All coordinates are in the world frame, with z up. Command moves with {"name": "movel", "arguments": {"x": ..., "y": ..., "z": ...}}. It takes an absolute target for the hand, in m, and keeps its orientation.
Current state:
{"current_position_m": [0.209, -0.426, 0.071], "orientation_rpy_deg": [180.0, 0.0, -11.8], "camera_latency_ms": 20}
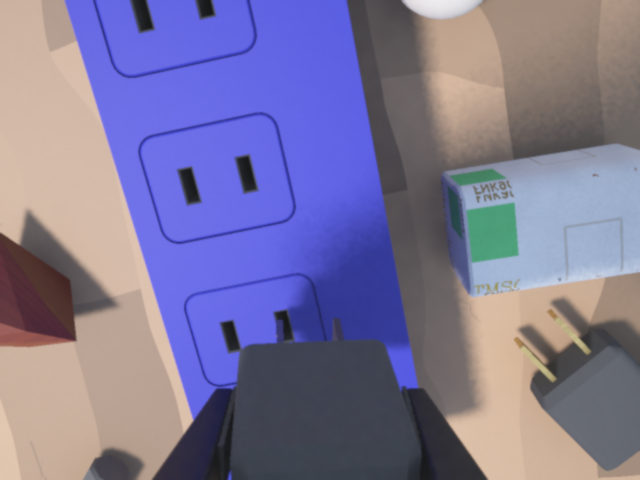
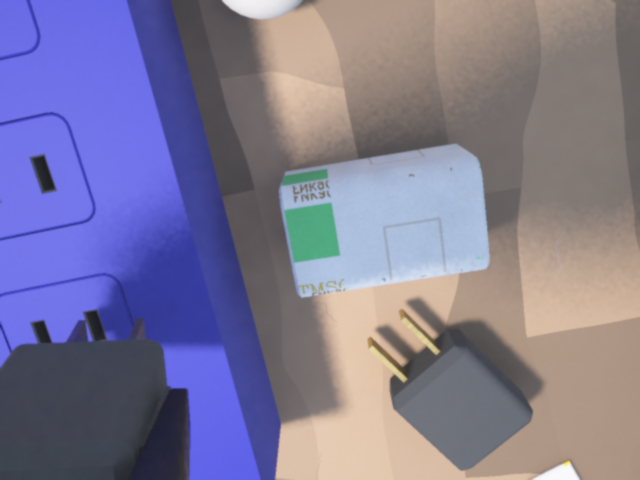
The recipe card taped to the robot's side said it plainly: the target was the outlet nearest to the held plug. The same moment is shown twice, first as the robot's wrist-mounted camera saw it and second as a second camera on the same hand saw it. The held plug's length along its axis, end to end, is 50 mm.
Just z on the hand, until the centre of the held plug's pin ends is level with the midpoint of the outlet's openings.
{"name": "movel", "arguments": {"x": 0.209, "y": -0.426, "z": 0.067}}
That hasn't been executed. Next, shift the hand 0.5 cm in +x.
{"name": "movel", "arguments": {"x": 0.214, "y": -0.426, "z": 0.071}}
